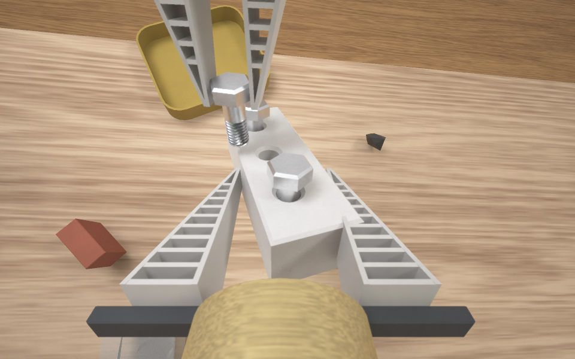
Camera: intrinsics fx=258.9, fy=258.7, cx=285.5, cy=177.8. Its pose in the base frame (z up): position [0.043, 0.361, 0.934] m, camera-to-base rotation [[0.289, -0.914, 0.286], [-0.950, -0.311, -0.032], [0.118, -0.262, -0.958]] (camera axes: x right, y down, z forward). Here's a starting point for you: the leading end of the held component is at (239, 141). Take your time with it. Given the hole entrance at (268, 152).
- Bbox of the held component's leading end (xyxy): [228, 134, 249, 147]
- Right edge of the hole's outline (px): (279, 152)
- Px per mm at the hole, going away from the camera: 0.9
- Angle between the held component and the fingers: 10.2°
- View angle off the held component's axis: 51.5°
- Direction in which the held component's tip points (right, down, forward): [-0.02, 0.68, 0.73]
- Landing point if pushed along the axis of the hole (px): (240, 151)
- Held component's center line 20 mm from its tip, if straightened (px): (235, 107)
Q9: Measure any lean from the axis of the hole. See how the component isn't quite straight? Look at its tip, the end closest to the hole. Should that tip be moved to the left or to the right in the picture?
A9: Left
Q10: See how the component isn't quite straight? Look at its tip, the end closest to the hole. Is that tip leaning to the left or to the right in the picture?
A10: Right
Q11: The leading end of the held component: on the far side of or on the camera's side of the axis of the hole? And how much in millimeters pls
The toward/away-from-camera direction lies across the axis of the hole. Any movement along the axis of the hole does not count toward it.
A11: 2.3 mm to the far side
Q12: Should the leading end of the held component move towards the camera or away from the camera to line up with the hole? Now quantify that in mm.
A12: 2.3 mm towards
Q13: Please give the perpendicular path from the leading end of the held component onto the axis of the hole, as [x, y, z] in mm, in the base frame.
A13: [4.5, -16.3, 1.7]
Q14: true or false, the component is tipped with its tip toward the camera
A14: false
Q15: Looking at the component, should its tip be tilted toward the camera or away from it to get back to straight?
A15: toward
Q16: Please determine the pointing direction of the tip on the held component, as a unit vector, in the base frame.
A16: [-0.41, -0.22, -0.88]
